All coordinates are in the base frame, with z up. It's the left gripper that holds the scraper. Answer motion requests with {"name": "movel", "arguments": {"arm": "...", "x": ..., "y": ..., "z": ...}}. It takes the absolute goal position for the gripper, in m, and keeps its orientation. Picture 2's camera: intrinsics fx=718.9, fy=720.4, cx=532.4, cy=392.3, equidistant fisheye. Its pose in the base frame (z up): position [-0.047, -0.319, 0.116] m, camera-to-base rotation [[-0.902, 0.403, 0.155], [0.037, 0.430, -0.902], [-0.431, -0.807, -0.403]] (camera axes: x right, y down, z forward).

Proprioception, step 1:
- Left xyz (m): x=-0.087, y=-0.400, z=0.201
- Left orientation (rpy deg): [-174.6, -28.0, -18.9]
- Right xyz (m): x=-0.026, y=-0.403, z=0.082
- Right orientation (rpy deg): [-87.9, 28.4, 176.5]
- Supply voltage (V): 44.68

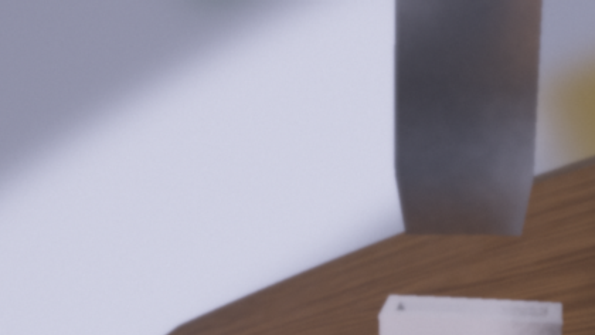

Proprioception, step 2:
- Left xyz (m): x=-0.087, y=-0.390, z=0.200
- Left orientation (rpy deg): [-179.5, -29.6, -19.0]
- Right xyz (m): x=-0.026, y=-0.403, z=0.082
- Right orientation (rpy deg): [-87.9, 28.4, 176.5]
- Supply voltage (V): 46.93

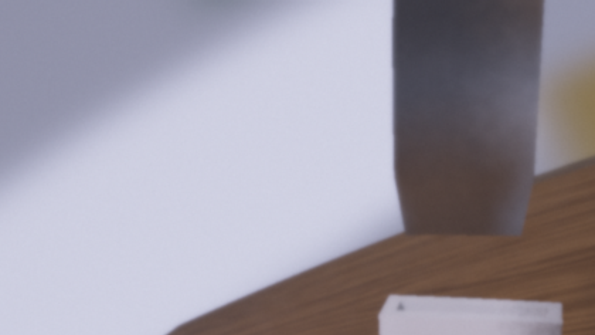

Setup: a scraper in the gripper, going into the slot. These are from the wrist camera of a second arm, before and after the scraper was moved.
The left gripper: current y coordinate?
-0.390
